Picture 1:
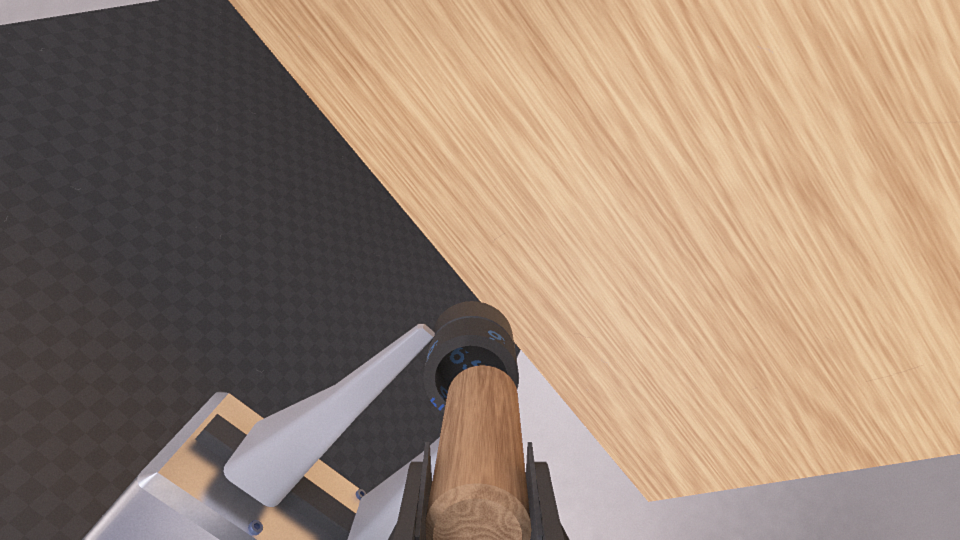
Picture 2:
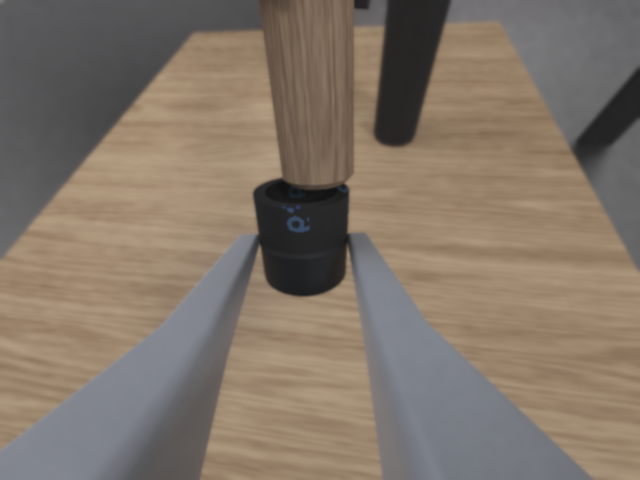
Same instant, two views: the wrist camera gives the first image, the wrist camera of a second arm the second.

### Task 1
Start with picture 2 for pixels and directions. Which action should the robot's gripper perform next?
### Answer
Swing the grasped peg's back end 3 degrees right, pivoting on its tip. Move the grasped peg 5.4 mm left and 0.5 mm away from the camera. Then push it straight in.
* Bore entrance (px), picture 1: x=471, y=379
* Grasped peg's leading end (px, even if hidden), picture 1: x=482, y=395
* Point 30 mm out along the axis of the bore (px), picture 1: x=469, y=432
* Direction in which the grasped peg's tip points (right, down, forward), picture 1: [0.03, -0.25, 0.97]
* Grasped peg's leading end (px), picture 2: x=318, y=179
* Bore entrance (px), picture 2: x=301, y=189
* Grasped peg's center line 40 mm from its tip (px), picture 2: x=307, y=17
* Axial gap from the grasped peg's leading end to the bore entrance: 3.2 mm
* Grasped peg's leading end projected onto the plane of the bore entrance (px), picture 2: x=318, y=189
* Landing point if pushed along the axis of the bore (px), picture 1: x=482, y=390
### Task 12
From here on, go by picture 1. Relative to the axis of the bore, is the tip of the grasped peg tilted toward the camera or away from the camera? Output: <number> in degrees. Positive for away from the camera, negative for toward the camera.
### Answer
+2
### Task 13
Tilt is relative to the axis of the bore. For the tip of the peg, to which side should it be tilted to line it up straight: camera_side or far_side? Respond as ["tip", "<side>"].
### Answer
["tip", "camera_side"]
